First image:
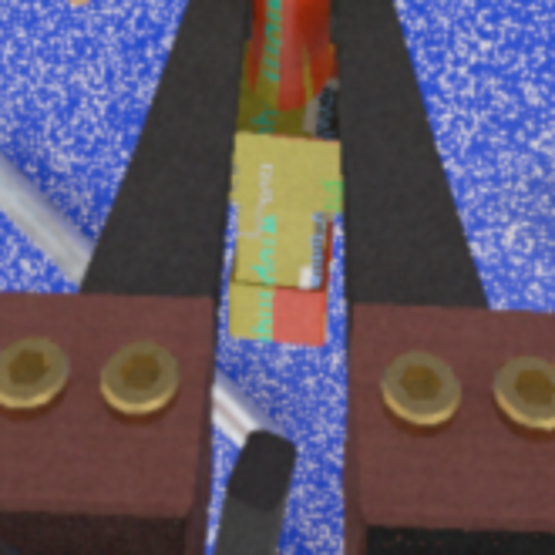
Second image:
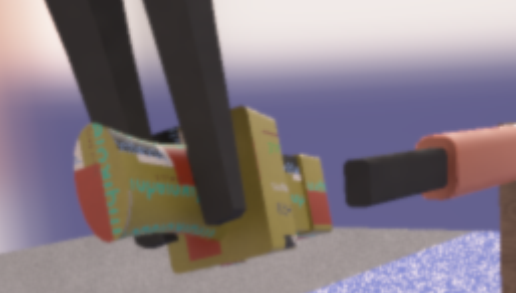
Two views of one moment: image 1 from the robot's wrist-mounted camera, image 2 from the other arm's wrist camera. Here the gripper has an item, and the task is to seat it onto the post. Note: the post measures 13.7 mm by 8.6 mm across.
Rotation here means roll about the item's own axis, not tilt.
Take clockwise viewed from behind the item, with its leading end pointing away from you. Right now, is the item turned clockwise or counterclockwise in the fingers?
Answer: Clockwise
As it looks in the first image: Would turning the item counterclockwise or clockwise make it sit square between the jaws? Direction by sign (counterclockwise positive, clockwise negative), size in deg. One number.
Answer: 4.8
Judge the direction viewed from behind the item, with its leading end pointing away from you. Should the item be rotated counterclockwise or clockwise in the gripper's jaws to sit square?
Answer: Counterclockwise
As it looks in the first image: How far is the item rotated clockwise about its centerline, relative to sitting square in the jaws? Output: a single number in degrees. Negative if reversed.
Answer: 4.8
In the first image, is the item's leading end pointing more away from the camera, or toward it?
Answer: Away
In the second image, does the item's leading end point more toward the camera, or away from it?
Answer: Away
